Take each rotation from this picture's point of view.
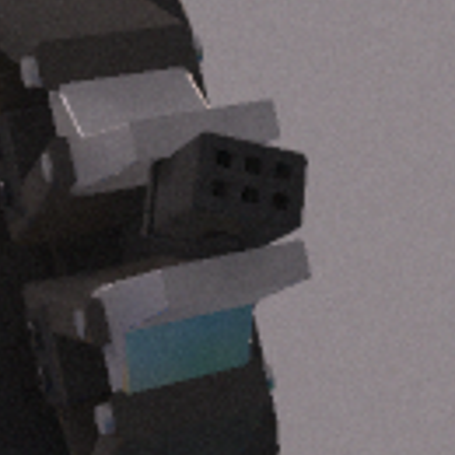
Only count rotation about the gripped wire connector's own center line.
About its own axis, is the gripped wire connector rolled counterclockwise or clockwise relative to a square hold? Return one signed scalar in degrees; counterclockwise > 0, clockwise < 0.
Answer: -21.5
